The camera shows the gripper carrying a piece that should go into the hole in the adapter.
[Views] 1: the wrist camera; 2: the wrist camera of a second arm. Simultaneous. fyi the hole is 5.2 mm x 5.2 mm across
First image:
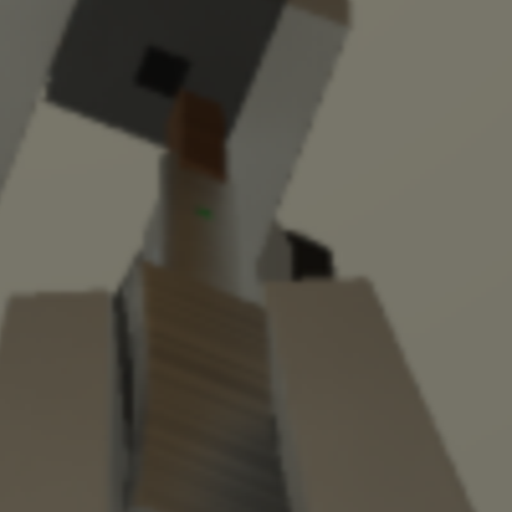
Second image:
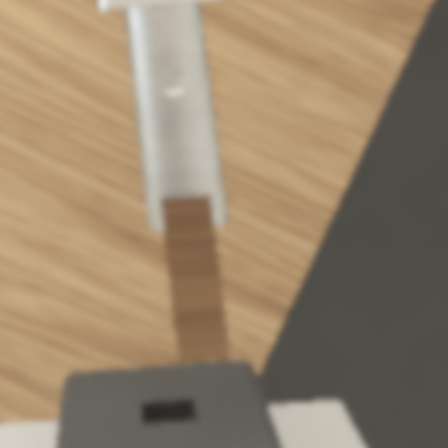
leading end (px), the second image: (203, 354)
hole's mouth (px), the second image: (168, 411)
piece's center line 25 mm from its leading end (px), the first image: (198, 248)
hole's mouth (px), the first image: (162, 72)
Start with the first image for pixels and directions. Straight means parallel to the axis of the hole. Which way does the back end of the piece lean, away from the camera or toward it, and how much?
Toward the camera, 4 degrees.
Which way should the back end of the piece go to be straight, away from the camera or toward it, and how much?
Away from the camera, 4 degrees.
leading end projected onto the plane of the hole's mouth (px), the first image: (194, 89)
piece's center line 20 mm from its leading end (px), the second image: (177, 141)
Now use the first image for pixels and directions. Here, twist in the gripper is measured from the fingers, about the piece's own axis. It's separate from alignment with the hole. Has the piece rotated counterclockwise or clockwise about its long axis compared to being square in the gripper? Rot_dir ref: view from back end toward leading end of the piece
clockwise
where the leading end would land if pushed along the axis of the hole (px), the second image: (209, 410)
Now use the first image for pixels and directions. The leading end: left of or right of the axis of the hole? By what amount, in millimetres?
3.6 mm right
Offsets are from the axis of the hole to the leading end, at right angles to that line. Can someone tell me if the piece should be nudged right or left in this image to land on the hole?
It should be nudged left.
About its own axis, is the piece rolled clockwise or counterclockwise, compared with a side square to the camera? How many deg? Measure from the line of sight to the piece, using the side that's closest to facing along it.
Unclear from this view: somewhere between 33° clockwise and 3° clockwise. A closer look or another angle would help.
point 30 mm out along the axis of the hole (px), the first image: (153, 242)
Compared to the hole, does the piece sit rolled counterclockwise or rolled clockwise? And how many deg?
Hard to tell from this view: probably between 12° clockwise and 18° counterclockwise. I'd look again from closer, or from another side.
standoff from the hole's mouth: 5.1 mm
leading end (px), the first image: (194, 115)
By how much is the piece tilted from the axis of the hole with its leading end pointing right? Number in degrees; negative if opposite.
-1
